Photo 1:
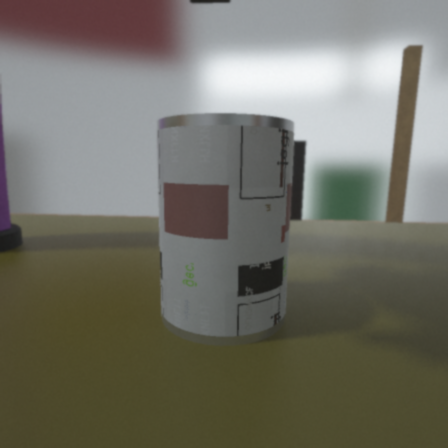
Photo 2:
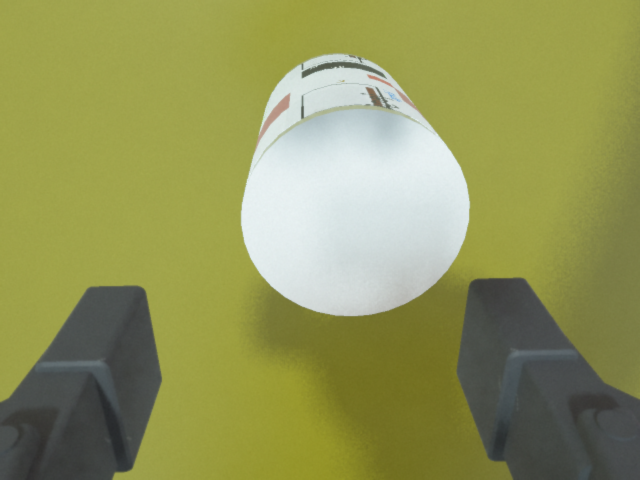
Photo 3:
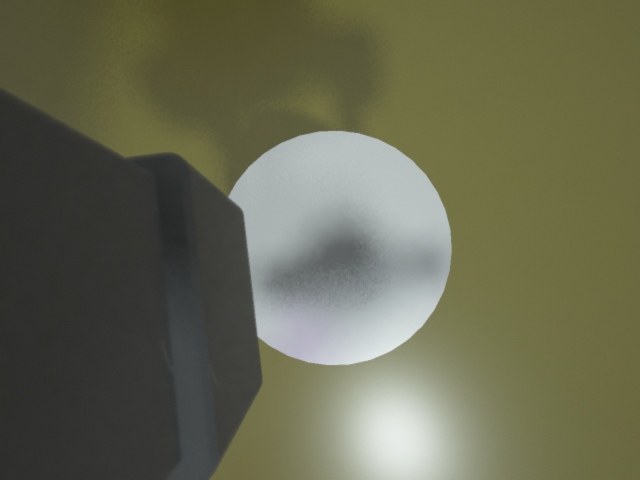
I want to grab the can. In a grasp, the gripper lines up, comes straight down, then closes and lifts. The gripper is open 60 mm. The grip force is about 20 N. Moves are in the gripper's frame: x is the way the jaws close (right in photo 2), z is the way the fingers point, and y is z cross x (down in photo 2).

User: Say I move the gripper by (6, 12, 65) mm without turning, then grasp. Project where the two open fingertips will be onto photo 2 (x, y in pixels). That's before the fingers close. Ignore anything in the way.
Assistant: (232, 237) and (422, 234)

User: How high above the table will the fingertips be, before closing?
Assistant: 116 mm

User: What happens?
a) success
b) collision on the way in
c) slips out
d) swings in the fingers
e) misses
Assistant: e

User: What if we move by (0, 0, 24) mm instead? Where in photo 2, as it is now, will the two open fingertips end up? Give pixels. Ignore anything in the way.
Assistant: (180, 273) and (435, 268)

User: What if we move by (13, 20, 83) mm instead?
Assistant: (260, 235) and (430, 232)

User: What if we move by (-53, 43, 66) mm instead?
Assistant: (64, 320) and (241, 316)
